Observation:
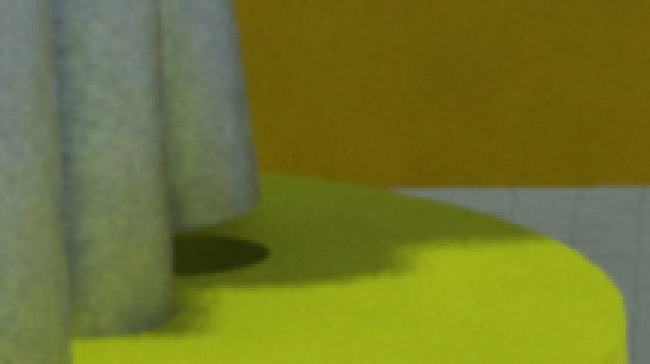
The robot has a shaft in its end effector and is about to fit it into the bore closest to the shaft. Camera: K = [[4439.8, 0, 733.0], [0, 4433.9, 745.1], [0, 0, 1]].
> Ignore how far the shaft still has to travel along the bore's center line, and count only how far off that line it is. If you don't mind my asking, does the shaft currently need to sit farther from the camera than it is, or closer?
closer
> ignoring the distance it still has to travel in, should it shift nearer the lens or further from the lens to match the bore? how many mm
nearer the lens, 5.3 mm
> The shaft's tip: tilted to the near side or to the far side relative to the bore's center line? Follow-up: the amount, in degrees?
far side, 2 deg
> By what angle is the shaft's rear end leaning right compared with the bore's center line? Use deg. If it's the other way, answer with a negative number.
-6
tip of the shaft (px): (177, 208)
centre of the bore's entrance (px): (181, 255)
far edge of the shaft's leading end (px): (176, 186)
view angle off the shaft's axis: 75 deg
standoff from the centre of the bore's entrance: 3.4 mm
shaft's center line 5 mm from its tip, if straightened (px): (174, 156)
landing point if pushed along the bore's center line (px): (179, 242)
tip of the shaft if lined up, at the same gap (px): (180, 220)
